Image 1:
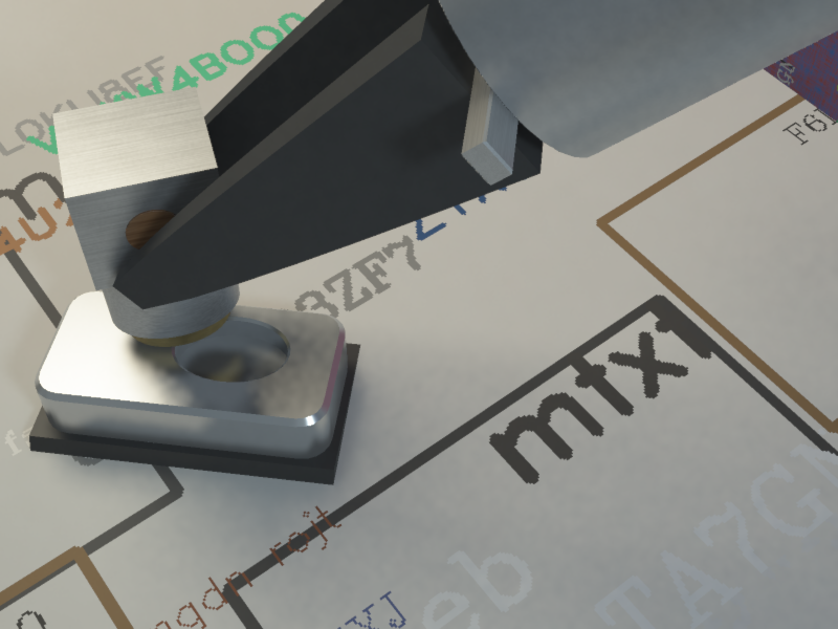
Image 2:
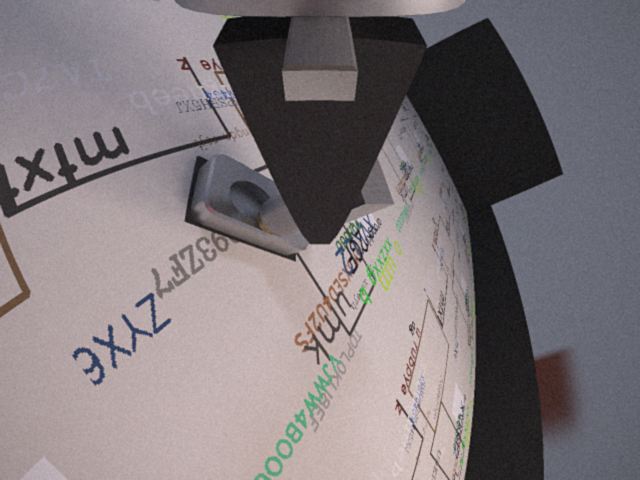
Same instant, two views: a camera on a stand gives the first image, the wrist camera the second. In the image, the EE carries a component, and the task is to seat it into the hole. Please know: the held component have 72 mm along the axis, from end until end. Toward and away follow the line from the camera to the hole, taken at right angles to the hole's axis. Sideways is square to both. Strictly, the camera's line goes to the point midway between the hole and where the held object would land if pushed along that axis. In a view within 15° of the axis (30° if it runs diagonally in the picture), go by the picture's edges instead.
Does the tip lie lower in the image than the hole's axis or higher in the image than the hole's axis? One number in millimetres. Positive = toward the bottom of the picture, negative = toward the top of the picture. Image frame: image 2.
17.3
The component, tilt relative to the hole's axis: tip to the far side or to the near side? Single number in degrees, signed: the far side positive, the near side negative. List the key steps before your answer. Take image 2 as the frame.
If it were straight, the component would be seen about 47° from end-on
It's seen about 49° from end-on
Its rear end leans 49 - 47 = 2° to the far side, so its tip points to the near side
Answer: -2
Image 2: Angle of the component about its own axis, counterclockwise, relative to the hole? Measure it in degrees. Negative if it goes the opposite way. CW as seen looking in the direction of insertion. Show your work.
Across its tip, its midline runs from (270, 206) to (278, 235)
Matched to the hole, that would run from (274, 207) to (273, 234)
So it's rolled about 24° counterclockwise
Answer: 24
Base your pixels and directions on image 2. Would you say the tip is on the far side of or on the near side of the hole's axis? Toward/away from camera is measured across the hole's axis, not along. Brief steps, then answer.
Image 2: tip at (274, 220), hole at (252, 200)
Image 1: tip at (180, 319), hole at (230, 348)
Let g be the gap along the axis, d the offset away from image 2's camera, and s the offset downward in image 2
s ≈ 17.3 mm
In image 2 it looks 5.8 mm out along the axis: 0.71 g + 0.7 d - 0.05 s = 5.8
In image 1 it looks -13.2 mm across the axis (right is positive): -0.94 d - 0.33 s = -13.2
Solving: g = 1.5 mm, d = 8.0 mm
Answer: far side
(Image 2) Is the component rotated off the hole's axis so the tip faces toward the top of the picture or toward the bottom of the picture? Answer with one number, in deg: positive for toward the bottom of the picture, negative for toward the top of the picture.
1
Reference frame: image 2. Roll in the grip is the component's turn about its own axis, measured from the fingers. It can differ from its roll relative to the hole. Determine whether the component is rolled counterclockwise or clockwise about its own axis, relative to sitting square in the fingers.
counterclockwise
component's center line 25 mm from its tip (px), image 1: (165, 264)
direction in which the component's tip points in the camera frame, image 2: [-0.77, 0.29, 0.57]
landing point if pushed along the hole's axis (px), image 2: (272, 221)
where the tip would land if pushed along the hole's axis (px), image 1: (181, 323)
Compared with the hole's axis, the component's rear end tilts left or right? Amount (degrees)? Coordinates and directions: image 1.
1° left
